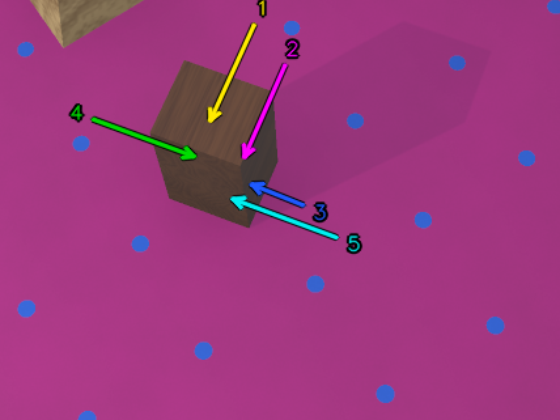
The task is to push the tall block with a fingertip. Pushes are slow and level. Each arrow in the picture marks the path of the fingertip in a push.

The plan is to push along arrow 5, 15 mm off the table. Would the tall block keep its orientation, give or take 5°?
No

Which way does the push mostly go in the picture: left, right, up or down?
left

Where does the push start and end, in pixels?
From (336, 237) to (233, 199)
